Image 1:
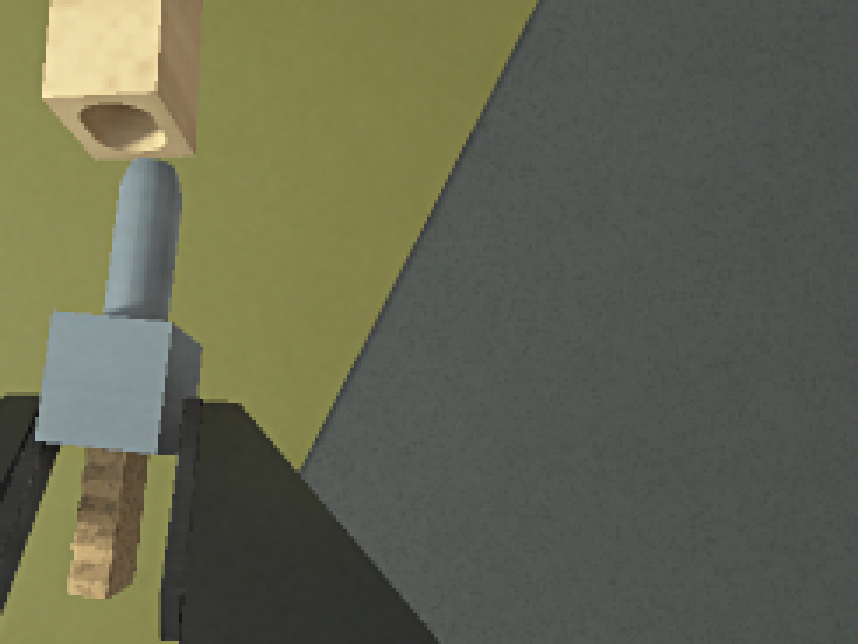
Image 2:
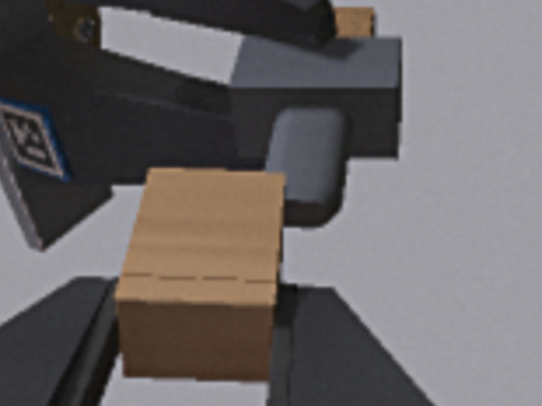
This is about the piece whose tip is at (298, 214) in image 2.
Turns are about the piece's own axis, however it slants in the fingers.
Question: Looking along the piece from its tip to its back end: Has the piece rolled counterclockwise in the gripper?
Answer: No
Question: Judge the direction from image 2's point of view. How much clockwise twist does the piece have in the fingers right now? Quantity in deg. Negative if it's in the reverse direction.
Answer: 6.4
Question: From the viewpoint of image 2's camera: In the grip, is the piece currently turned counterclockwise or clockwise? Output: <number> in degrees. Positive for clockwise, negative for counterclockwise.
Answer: 6.4
